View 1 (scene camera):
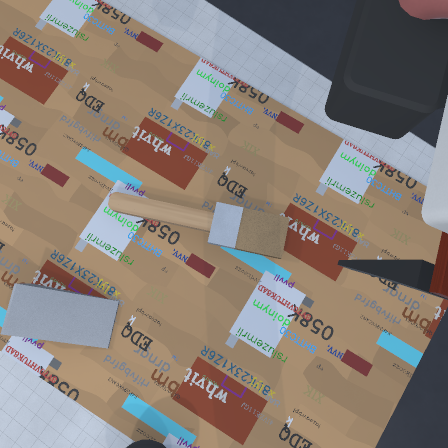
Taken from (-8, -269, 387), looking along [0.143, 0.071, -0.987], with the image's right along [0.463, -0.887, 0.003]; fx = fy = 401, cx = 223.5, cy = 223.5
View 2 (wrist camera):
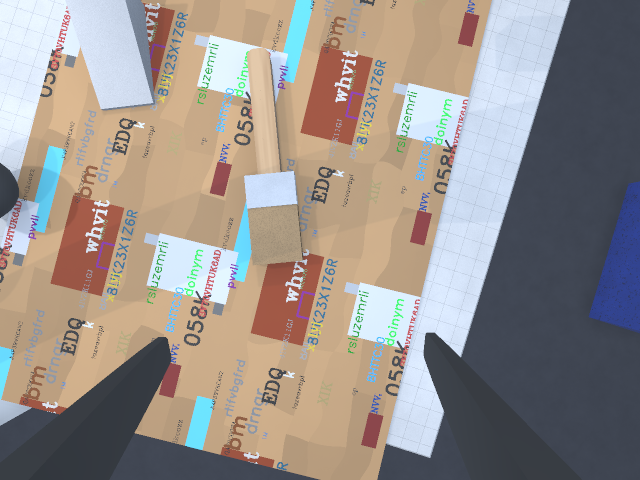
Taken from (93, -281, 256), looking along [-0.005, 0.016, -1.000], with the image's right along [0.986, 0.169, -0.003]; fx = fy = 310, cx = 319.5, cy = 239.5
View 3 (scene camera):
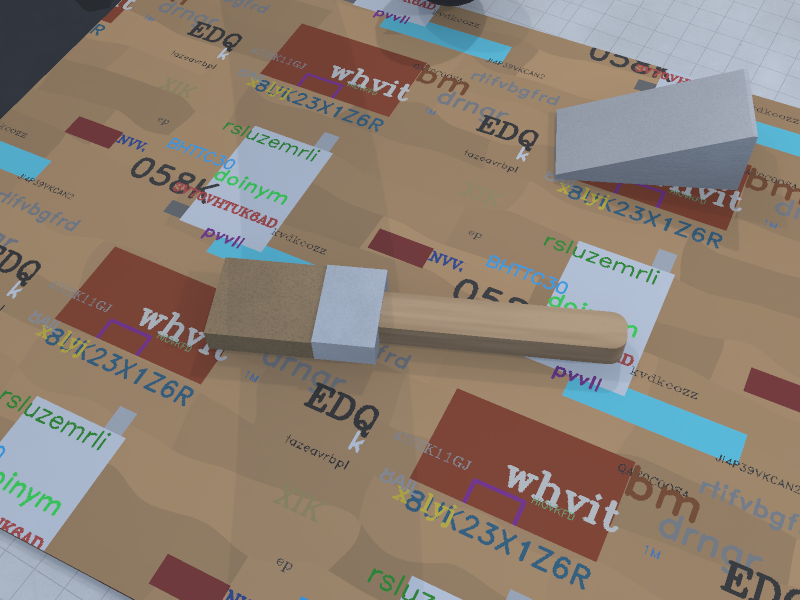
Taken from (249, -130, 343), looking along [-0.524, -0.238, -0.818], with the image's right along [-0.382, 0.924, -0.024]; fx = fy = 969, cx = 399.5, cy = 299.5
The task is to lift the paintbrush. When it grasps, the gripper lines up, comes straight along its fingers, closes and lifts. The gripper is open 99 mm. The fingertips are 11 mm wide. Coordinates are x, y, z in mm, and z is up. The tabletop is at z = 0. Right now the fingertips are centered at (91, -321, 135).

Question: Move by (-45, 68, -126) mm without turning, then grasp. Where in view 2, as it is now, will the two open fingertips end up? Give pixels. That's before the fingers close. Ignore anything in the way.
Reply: (206, 201) and (329, 199)

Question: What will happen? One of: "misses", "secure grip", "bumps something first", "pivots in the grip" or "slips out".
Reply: secure grip

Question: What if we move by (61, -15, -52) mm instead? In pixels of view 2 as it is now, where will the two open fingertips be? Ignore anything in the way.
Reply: (317, 362) and (496, 359)

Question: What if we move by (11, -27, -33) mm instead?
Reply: (213, 384) and (414, 380)

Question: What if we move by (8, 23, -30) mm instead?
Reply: (223, 282) and (427, 279)

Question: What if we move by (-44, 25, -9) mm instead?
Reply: (88, 264) and (324, 260)
